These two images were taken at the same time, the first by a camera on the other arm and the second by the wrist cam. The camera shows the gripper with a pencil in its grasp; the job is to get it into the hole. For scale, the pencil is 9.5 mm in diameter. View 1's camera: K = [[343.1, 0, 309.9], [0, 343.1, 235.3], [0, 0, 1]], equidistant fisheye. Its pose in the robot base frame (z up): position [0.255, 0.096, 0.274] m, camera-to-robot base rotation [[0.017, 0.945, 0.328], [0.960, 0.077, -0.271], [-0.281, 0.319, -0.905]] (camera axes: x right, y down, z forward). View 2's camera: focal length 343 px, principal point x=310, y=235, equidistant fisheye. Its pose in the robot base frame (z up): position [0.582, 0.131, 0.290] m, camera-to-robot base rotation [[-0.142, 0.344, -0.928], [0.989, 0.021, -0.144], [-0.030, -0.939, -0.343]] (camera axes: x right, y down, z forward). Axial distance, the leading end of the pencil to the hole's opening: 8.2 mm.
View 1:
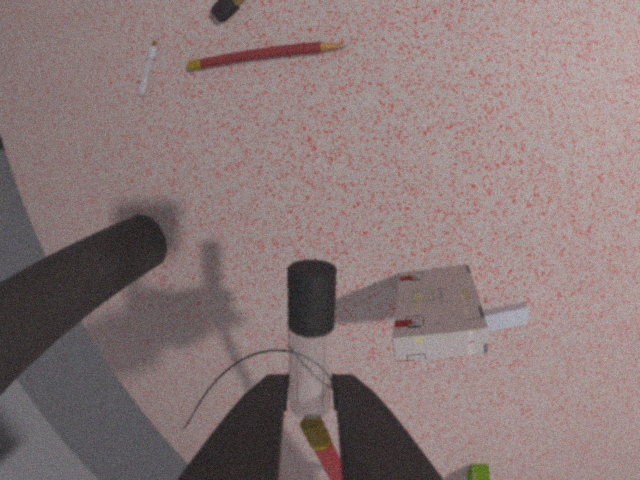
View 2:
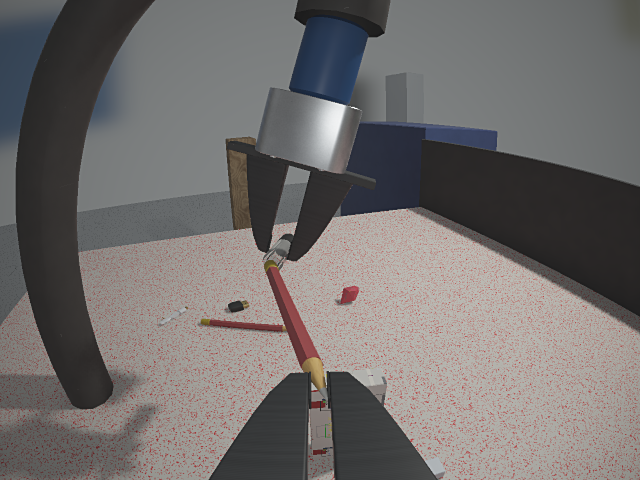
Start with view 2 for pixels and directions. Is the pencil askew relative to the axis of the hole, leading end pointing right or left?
left

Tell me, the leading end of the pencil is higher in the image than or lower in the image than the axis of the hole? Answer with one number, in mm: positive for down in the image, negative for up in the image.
0.2

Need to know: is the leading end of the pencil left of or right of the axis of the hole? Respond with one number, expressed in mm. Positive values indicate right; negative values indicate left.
0.0
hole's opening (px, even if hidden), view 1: x=309, y=405
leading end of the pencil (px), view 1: x=309, y=419
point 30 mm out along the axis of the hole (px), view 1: x=309, y=453
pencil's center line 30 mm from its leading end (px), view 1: x=333, y=466
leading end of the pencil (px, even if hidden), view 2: x=270, y=265
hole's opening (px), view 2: x=272, y=261
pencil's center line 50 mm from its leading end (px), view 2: x=280, y=292
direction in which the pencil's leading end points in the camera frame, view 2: [-0.24, -0.23, 0.94]
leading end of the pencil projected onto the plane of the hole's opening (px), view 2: x=272, y=262
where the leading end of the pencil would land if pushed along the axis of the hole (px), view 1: x=309, y=405
